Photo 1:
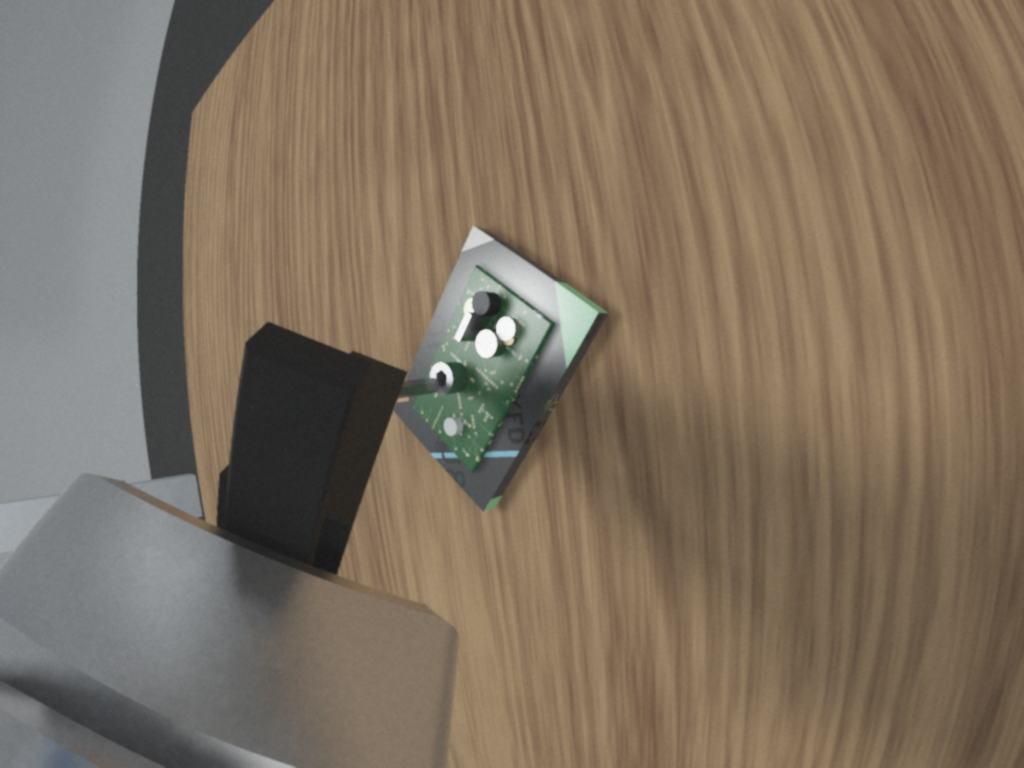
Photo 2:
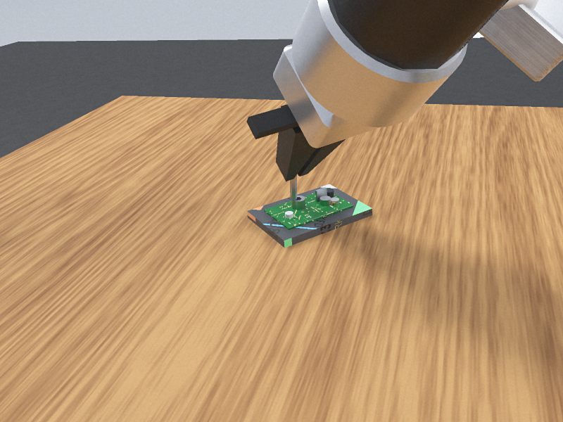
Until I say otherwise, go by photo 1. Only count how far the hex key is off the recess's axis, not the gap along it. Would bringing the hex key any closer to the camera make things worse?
No
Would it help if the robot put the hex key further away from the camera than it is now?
No
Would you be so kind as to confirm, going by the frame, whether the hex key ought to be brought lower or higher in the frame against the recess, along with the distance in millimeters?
Higher, 2 mm
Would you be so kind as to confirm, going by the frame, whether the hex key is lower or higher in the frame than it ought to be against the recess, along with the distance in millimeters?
Lower, 2 mm
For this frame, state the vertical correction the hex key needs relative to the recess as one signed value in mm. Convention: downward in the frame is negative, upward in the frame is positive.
+2 mm
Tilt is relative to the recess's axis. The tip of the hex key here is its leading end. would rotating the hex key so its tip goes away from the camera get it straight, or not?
no
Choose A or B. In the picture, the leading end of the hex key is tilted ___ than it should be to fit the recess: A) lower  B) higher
B
